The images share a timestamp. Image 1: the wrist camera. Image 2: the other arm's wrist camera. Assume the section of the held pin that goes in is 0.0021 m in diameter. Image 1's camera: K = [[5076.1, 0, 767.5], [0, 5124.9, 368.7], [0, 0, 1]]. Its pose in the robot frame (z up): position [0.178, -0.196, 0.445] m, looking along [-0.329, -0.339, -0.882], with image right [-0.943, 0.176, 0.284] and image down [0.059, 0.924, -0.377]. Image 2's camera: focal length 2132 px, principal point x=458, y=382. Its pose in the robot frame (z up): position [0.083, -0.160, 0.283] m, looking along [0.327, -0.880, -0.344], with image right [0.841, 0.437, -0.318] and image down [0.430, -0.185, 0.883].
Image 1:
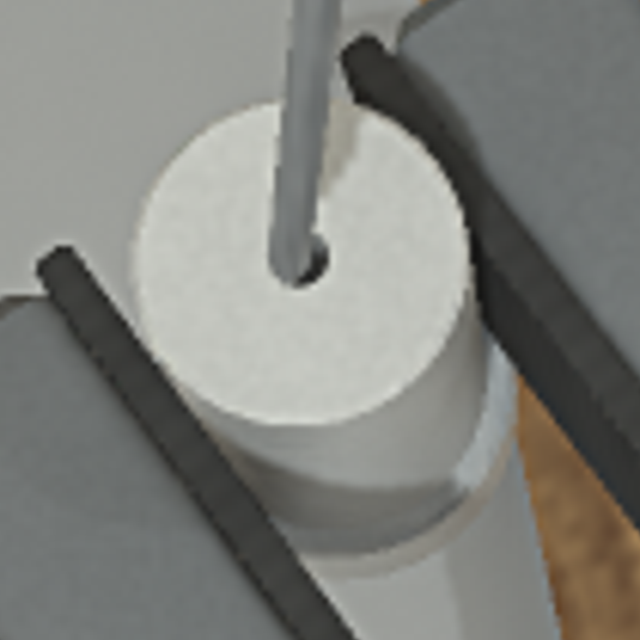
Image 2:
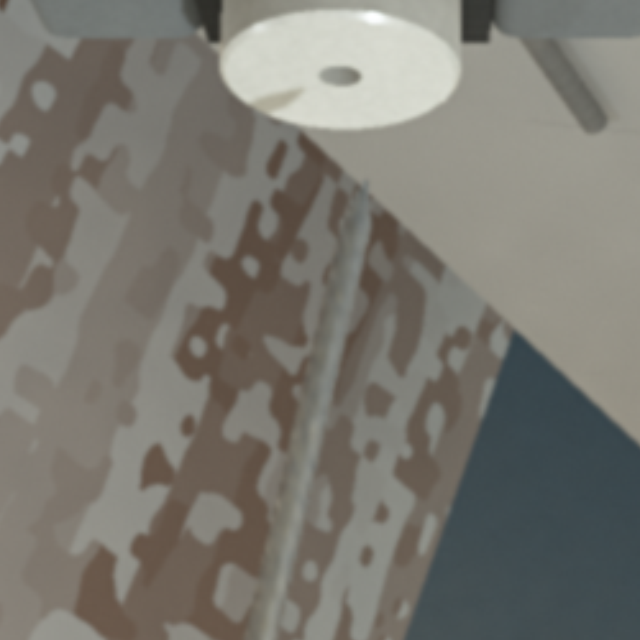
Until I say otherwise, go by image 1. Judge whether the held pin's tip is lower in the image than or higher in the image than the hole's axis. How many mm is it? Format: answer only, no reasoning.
Lower, 3.7 mm
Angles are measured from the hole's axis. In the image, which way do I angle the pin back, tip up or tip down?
Tip up
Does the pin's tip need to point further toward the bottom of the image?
No
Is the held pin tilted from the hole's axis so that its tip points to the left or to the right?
Left
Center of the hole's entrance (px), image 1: x=298, y=257
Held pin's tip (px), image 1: x=285, y=284
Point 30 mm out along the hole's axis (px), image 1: x=251, y=95
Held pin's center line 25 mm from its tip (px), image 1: x=311, y=54
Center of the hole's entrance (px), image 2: x=340, y=76
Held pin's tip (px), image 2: x=365, y=180
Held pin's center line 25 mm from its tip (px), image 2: x=285, y=532
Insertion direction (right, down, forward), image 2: [0.00, -0.94, 0.35]
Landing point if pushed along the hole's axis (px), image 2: x=367, y=55
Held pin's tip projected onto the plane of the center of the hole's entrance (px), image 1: x=299, y=330
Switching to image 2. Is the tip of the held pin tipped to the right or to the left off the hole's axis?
Right
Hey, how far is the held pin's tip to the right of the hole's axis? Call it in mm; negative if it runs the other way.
1.9
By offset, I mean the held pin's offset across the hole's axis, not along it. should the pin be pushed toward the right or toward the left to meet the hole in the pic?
toward the left
